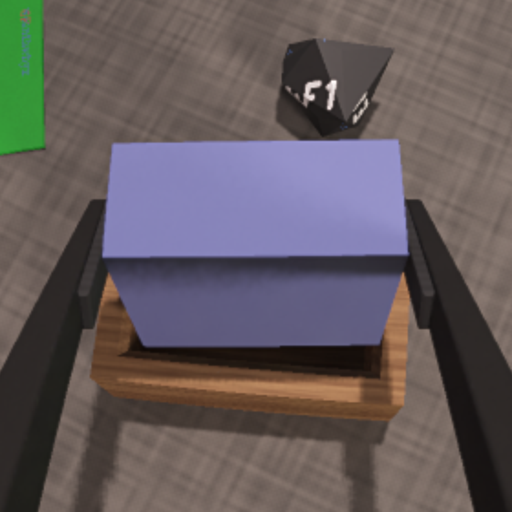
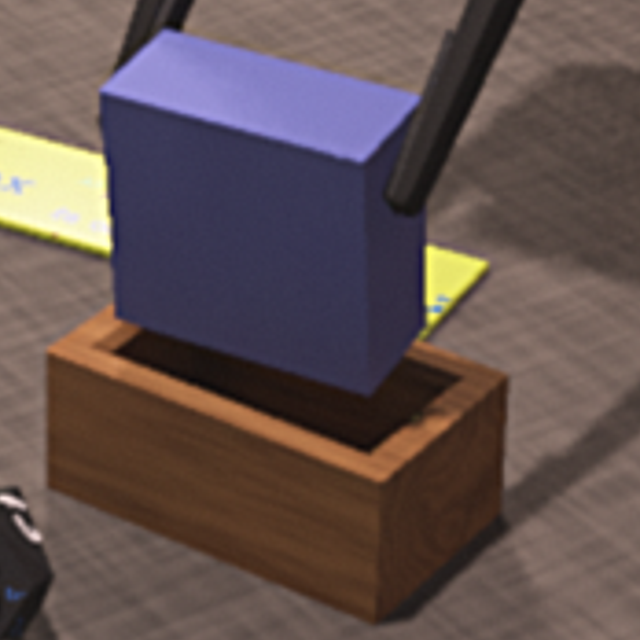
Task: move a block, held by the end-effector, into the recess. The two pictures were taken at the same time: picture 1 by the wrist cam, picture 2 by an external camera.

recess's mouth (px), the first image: (253, 302)
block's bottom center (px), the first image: (261, 298)
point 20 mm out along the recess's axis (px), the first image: (249, 277)
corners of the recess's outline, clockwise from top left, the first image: (142, 237), (378, 255), (372, 369), (126, 348)
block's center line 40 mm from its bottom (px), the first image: (255, 217)
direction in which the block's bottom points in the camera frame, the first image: [0.03, 0.46, 0.89]
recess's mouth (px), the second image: (276, 362)
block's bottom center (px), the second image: (270, 323)
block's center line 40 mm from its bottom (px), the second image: (262, 132)
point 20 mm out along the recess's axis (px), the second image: (279, 263)
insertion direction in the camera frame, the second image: [-0.03, 0.92, 0.40]
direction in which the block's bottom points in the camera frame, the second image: [0.03, 0.88, 0.48]
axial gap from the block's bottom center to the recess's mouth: 6.9 mm
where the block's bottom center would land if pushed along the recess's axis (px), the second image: (269, 356)
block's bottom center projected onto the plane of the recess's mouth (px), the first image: (262, 306)
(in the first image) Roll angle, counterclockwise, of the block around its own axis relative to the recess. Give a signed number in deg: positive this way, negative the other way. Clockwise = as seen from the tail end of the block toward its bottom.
5
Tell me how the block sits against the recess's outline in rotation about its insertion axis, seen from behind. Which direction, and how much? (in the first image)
Counterclockwise, 5 degrees
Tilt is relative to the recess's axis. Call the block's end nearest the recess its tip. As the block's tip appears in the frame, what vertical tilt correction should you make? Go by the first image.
Tip tilted up
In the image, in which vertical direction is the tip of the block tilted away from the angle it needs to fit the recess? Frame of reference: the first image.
Down
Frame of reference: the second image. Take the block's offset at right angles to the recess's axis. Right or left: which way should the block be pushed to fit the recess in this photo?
It should be pushed to the right.
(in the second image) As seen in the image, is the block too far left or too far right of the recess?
Too far left
